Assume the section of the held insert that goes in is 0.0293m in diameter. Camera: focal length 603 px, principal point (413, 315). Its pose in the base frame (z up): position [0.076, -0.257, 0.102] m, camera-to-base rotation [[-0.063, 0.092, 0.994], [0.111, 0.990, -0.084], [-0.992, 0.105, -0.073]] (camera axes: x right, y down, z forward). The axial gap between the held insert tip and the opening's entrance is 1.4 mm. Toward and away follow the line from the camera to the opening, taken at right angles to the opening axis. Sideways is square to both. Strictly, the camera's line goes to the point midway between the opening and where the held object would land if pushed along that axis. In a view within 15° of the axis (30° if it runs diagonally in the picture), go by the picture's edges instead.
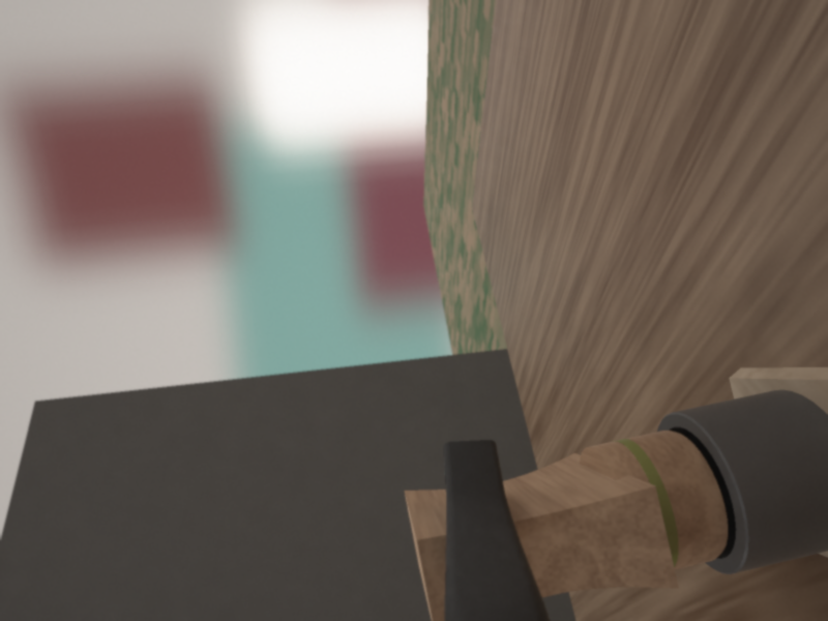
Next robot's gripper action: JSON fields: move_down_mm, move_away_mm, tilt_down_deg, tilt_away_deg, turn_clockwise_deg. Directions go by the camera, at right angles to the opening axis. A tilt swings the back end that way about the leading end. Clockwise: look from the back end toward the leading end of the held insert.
{"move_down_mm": -0.1, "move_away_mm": 0.1, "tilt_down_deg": 0, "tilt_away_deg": 0, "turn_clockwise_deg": 0}
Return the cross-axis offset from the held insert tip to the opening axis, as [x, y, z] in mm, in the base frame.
[0.2, -0.1, 0.0]
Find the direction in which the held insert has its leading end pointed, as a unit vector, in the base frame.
[0.00, -0.09, -1.00]
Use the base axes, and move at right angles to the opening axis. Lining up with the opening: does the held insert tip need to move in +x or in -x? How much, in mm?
+x, 0.2 mm
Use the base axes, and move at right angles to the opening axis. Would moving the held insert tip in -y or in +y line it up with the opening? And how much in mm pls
-y, 0.1 mm
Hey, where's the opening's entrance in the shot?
(694, 490)
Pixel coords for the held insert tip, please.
(689, 492)
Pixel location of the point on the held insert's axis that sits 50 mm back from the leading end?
(478, 540)
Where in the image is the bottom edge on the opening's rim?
(720, 558)
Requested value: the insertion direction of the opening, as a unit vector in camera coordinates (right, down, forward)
[0.98, -0.19, 0.08]
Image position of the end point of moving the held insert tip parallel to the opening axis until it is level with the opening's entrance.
(695, 491)
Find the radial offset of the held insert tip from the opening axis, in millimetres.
0.2 mm
